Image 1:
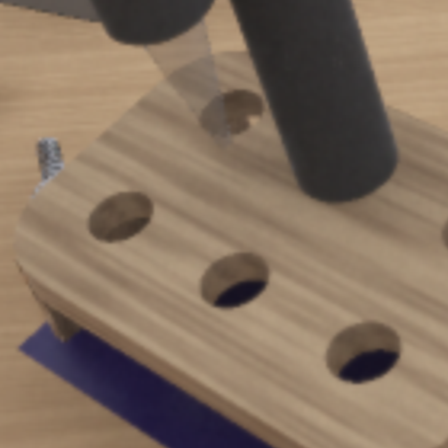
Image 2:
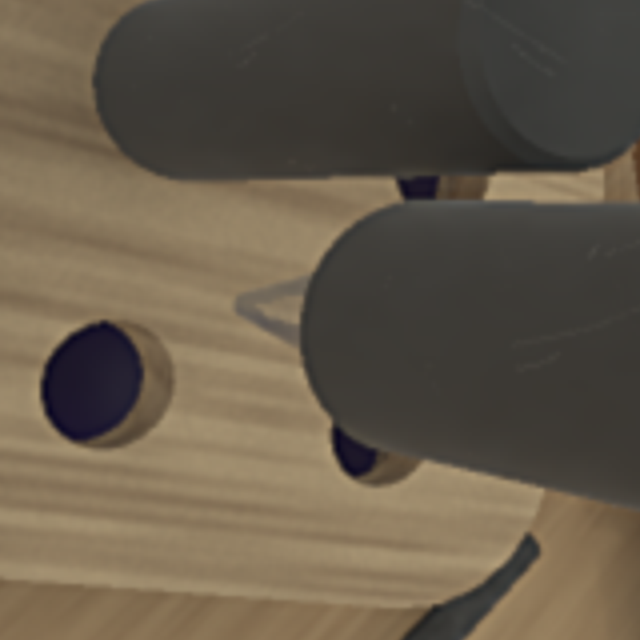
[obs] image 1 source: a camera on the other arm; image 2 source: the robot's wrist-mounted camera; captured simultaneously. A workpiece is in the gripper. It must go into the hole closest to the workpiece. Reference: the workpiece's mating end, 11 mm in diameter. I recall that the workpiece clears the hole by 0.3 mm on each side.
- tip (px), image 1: (225, 143)
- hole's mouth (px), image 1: (234, 280)
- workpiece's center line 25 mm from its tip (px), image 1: (168, 21)
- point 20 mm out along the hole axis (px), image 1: (197, 193)
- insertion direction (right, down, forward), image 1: [0.27, 0.70, 0.66]
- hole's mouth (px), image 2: (109, 384)
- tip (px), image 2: (247, 305)
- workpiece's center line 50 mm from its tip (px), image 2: (605, 348)
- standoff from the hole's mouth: 23 mm
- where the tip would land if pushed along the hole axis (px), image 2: (125, 295)
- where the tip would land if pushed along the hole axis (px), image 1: (265, 245)
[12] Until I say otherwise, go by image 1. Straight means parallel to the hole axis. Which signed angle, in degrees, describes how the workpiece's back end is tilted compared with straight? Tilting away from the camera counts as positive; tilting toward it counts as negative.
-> +2°
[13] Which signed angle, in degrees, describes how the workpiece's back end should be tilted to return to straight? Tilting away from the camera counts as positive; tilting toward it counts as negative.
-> -2°
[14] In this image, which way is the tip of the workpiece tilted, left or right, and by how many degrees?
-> Right, 2 degrees
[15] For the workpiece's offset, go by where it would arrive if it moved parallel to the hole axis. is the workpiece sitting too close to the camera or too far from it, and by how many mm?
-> too far from the camera, 5 mm
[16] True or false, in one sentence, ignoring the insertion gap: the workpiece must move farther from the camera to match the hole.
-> False, it must not move farther from the camera.
